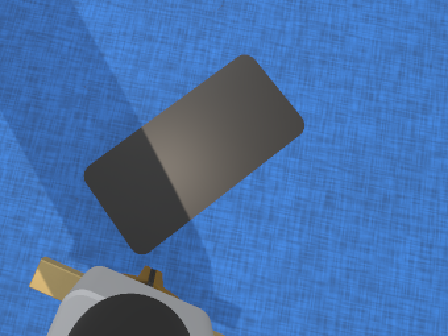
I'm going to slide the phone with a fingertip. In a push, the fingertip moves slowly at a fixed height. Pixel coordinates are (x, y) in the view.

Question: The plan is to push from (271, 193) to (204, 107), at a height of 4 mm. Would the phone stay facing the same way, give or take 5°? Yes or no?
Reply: No
